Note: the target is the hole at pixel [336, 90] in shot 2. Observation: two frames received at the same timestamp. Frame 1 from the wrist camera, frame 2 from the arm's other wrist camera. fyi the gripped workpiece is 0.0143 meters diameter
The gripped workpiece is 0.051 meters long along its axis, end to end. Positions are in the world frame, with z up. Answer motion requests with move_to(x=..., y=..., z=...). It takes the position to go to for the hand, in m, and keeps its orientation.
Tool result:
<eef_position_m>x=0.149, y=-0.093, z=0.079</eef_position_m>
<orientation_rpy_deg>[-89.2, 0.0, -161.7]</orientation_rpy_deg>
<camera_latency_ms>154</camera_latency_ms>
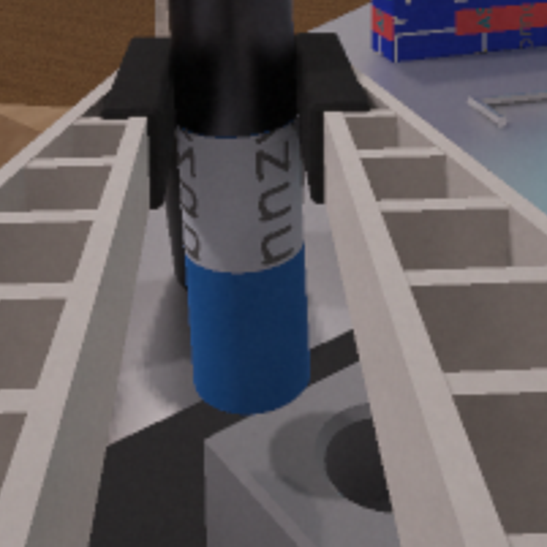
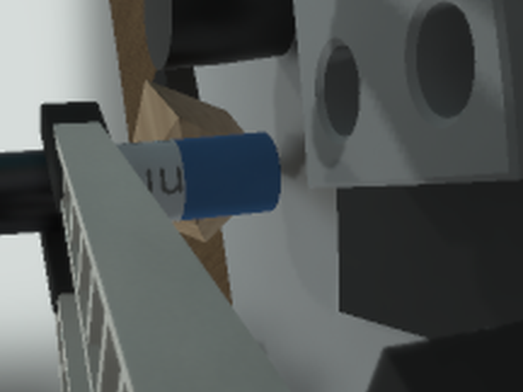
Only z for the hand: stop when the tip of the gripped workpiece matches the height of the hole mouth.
move_to(x=0.149, y=-0.093, z=0.069)
